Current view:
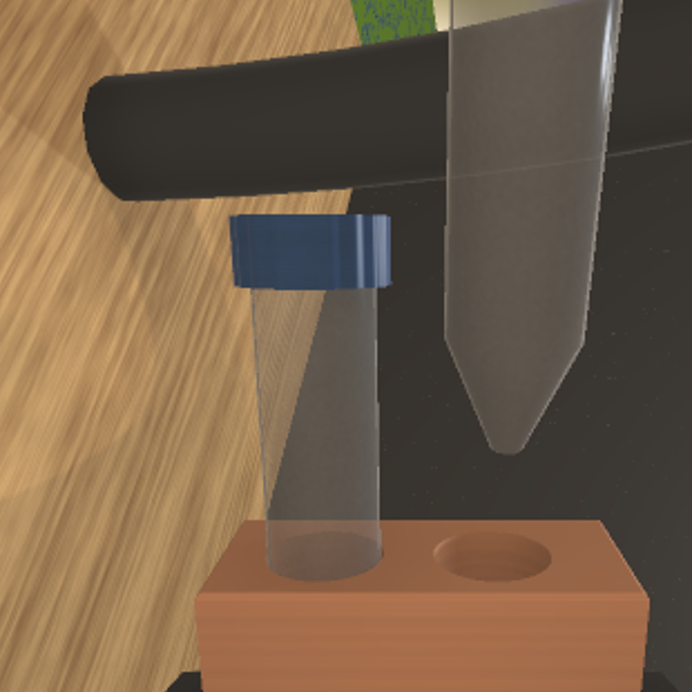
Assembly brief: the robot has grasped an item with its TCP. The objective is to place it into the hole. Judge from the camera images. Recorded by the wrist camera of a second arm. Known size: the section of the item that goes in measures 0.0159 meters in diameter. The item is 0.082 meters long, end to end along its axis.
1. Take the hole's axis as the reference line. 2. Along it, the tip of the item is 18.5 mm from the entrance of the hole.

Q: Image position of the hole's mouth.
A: [492, 554]
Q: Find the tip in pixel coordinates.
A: [506, 446]
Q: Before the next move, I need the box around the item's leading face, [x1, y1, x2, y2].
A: [490, 439, 522, 454]
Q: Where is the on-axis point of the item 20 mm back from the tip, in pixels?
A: [516, 286]
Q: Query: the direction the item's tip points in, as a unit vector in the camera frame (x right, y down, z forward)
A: [0.00, 0.89, 0.46]
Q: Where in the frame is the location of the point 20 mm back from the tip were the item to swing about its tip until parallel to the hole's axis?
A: [512, 280]
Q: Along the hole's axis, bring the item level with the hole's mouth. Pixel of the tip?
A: [501, 582]
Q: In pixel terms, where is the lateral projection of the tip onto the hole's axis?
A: [496, 428]
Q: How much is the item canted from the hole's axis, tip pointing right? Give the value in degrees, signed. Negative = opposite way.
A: -1
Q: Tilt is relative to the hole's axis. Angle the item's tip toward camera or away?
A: toward
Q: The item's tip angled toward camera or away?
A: away
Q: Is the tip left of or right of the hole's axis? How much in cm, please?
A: 0.1 cm right
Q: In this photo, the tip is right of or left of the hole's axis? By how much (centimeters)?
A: 0.1 cm right
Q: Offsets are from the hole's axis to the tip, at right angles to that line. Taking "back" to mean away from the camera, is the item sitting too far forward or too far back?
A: too far forward
